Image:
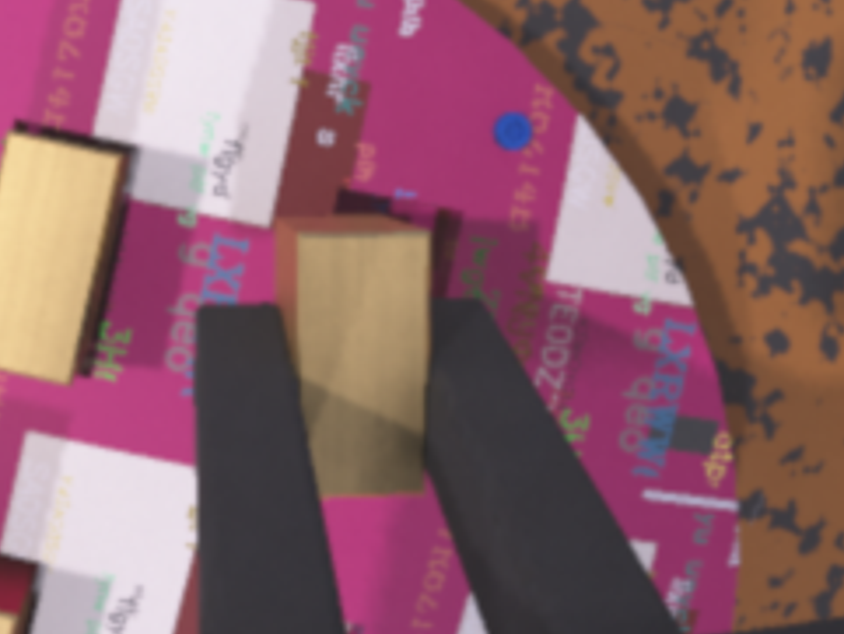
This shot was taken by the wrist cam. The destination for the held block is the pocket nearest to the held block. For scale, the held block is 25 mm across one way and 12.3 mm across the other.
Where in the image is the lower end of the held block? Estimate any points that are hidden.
[326, 322]

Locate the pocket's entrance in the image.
[376, 316]

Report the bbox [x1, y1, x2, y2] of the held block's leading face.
[275, 218, 375, 424]

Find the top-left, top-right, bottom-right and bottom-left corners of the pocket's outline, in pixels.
[338, 186], [464, 211], [412, 443], [286, 419]

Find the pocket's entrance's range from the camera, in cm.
16.2 cm

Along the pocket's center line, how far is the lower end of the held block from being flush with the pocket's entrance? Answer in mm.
Unclear from nearly end-on: about 0 to 7 mm. A side view would settle it.

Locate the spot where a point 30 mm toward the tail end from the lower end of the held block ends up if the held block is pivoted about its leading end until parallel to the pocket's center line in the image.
[362, 358]

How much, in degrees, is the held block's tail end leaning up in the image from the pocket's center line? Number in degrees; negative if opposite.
-1

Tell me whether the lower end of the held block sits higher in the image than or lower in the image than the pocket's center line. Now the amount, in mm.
lower, 1 mm

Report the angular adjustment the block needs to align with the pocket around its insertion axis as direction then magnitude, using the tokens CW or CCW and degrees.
CW 12

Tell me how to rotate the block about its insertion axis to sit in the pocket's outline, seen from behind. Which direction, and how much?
Clockwise, 12 degrees

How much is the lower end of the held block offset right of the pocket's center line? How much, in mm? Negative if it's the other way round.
-6
